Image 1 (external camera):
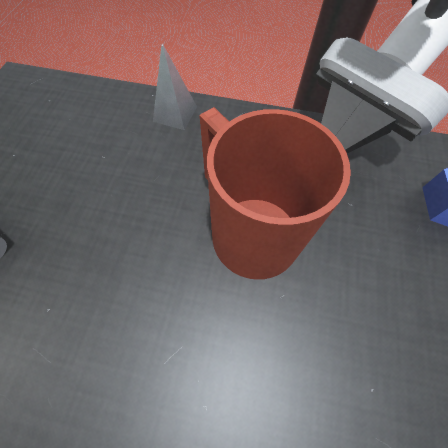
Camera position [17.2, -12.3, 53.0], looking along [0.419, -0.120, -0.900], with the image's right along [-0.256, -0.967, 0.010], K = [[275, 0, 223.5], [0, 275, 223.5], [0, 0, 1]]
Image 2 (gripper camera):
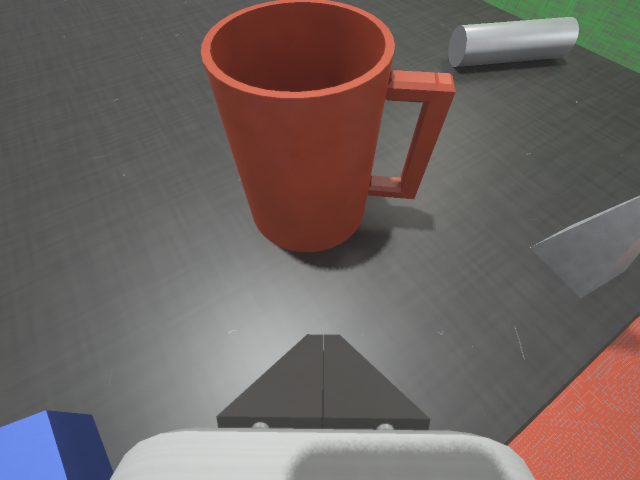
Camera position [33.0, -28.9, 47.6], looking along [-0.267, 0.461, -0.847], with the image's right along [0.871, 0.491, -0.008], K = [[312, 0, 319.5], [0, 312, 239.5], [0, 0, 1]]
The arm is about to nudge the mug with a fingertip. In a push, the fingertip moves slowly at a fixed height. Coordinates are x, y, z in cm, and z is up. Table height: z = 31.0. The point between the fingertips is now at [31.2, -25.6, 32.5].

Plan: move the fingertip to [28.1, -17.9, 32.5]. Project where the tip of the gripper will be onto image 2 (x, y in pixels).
[340, 205]

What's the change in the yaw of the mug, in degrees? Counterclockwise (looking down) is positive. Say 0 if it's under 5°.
10
